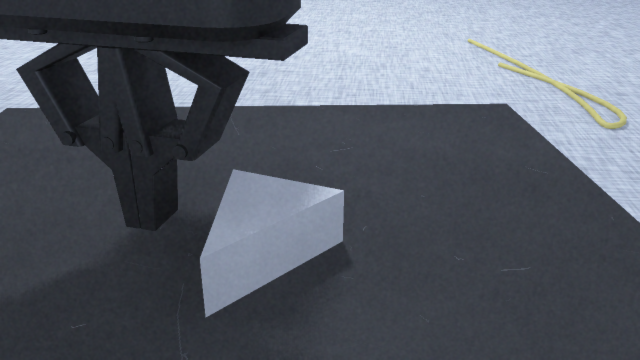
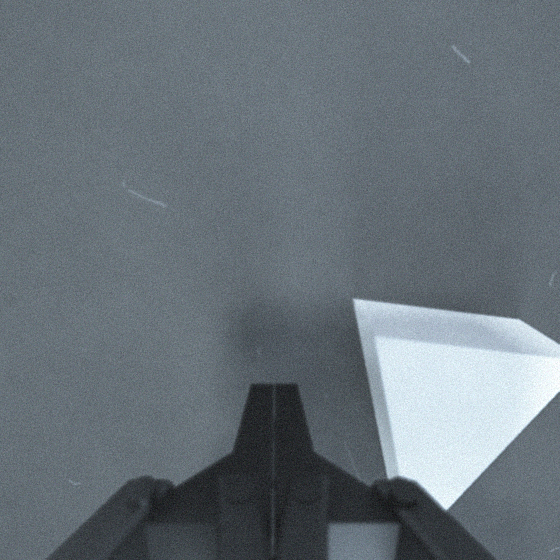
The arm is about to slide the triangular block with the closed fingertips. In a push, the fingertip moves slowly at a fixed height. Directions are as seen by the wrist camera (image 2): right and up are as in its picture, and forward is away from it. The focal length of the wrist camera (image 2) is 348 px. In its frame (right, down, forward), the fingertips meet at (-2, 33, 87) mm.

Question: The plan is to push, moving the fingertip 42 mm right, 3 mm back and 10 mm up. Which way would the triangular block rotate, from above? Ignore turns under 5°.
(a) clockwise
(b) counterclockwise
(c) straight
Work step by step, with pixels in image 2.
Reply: The push goes from (273, 411) to (444, 375).
In image 2, it goes mostly right.
The center of mass is at (435, 395).
The push's line passes above the center of mass.
Pushing right, above the center of mass, turns it clockwise.
Answer: a
